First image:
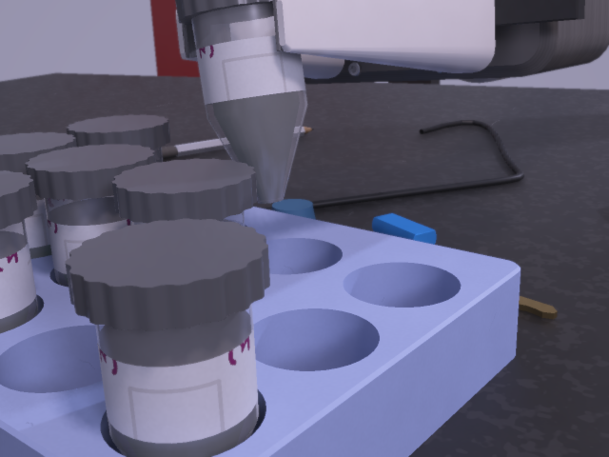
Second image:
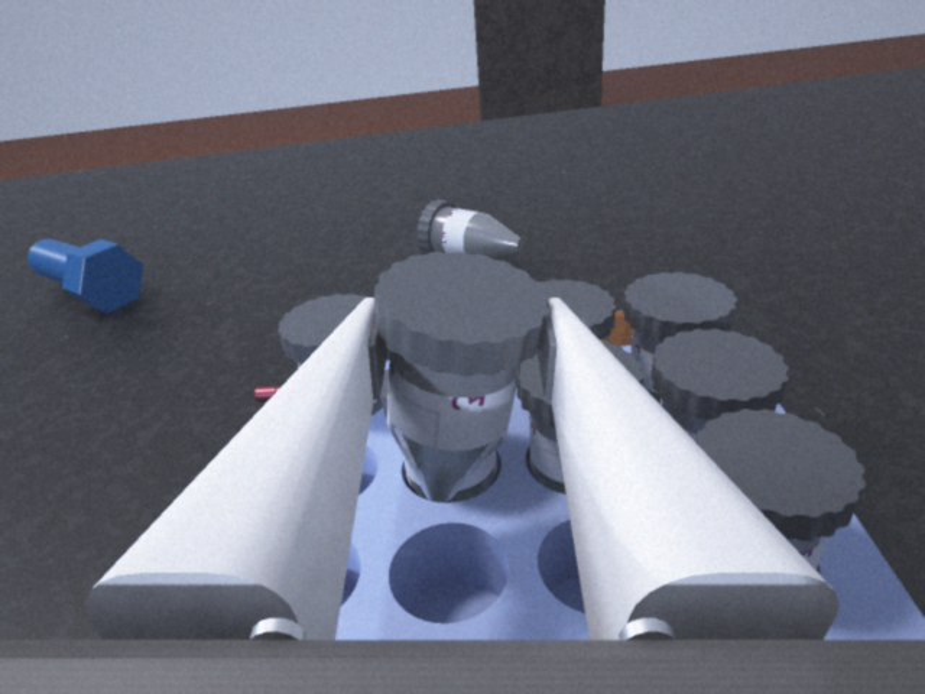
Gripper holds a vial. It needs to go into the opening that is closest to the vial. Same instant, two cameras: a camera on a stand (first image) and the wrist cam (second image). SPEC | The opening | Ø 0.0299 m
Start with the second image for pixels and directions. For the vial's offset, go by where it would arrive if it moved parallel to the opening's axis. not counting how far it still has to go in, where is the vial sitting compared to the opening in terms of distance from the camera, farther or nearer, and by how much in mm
farther, 8.3 mm
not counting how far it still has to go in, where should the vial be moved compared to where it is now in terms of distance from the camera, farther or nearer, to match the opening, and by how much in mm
nearer, 8.3 mm
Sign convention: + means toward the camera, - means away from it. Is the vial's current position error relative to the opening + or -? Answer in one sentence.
The error is -.
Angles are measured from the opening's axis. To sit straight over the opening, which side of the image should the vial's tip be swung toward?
Right
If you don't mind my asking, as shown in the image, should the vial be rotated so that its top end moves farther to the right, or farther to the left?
Its top end should move 10° farther to the left.
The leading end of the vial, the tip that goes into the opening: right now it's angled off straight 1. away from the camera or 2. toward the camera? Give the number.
1
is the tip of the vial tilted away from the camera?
yes
